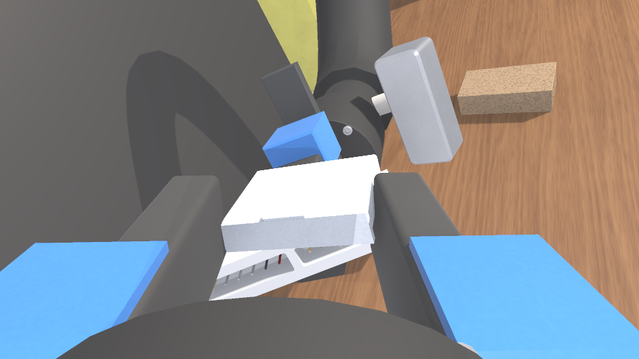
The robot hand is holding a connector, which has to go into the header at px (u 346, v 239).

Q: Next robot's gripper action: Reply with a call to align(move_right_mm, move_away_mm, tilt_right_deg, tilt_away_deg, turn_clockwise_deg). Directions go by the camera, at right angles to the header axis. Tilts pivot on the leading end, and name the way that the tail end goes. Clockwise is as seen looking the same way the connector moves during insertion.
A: align(7.3, 33.9, 16, -8, -9)

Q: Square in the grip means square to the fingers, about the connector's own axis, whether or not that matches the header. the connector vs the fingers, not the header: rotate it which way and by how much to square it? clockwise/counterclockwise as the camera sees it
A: clockwise, 16°
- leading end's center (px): (316, 174)
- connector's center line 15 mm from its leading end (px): (303, 203)
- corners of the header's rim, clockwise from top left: (293, 249), (391, 210), (399, 230), (303, 267)
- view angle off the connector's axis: 35°
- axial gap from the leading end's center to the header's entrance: 14.5 mm
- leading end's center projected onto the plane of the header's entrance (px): (316, 158)
